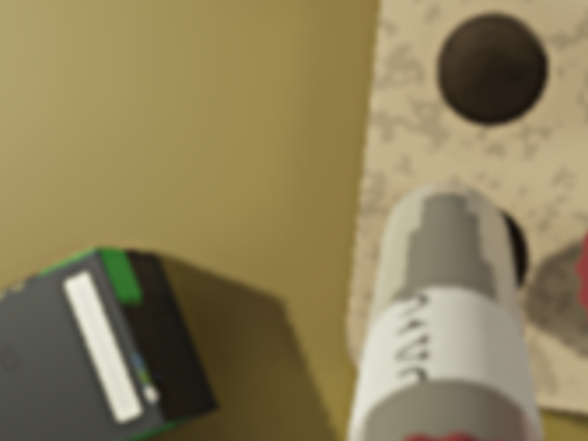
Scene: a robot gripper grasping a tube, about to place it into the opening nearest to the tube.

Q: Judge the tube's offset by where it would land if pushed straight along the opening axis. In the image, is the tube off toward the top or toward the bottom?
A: Top
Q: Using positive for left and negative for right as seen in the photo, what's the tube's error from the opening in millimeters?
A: +2.0 mm
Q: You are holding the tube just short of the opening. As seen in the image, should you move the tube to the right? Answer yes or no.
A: Yes
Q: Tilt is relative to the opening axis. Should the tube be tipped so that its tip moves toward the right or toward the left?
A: Its tip should move toward the right.
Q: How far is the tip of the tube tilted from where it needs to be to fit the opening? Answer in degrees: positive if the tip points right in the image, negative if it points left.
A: -8°
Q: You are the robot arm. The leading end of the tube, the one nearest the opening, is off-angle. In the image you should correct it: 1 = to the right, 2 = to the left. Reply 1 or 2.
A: 1
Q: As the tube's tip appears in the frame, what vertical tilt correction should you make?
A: Tip tilted down
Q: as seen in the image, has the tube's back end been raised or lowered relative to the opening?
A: it's been lowered.
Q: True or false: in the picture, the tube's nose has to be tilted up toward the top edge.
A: False
